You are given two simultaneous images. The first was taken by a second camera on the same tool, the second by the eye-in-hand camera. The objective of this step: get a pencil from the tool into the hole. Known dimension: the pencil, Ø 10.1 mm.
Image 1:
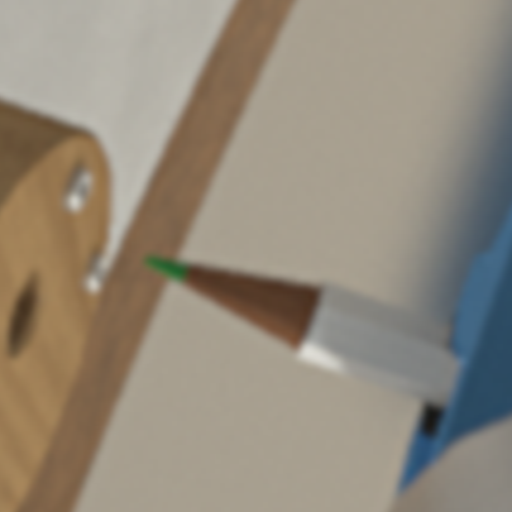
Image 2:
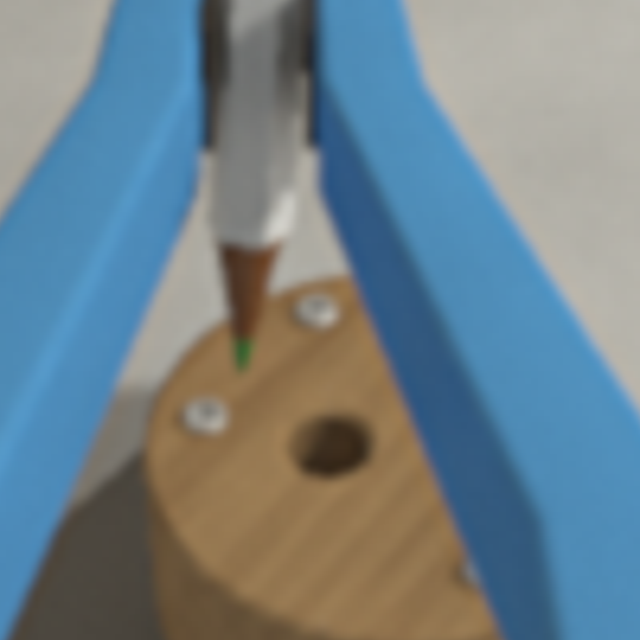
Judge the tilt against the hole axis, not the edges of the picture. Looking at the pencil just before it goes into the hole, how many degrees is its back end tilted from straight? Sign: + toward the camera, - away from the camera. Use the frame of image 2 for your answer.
-11.1°

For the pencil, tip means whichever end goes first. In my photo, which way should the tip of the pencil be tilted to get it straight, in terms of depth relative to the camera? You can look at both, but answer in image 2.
Away from the camera

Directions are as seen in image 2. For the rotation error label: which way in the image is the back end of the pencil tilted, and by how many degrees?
Right, 2.9°

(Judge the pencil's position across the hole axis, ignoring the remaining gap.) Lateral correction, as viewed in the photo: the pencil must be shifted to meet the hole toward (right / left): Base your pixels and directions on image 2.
Right

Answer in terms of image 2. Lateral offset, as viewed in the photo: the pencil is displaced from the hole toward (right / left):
Left

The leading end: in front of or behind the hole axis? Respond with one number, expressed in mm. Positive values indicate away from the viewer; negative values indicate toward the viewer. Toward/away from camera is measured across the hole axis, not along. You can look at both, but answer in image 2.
1.9

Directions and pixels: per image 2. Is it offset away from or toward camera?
Away

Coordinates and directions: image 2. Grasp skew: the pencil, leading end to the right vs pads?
No
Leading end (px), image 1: (144,258)
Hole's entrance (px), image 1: (29,310)
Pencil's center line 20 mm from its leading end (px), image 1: (296,313)
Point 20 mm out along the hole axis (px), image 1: (175,365)
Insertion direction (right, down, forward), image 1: [-0.94, -0.33, -0.06]
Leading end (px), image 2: (241,370)
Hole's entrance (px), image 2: (327,442)
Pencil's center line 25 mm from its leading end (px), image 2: (250,202)
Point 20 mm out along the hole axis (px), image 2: (330,339)
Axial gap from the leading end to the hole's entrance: 12.1 mm
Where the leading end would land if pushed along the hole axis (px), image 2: (242,430)
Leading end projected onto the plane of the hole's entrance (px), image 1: (56,226)
